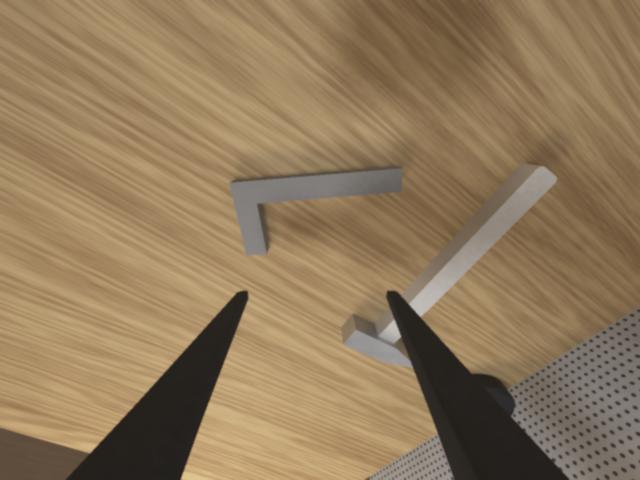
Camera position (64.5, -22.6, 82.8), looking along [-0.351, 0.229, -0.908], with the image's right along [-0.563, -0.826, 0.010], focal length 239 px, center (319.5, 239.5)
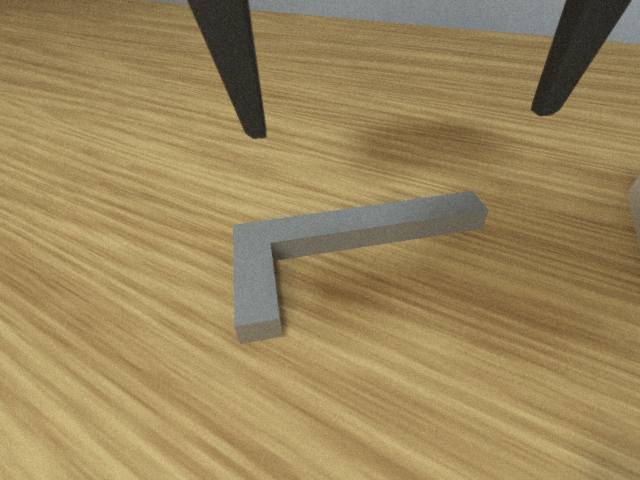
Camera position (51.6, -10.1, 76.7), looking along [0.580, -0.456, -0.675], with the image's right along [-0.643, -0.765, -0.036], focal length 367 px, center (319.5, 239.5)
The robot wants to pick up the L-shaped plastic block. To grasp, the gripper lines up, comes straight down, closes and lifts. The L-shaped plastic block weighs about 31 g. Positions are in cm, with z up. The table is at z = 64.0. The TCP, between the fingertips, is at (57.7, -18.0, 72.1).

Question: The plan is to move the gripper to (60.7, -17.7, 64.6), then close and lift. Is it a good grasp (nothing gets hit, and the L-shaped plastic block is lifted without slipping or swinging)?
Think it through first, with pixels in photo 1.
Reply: Open fingertips: (244, 211) and (340, 211)
Their height above the table: 0.6 cm
Way in: a finger hits the L-shaped plastic block at (243, 215).
Answer: No
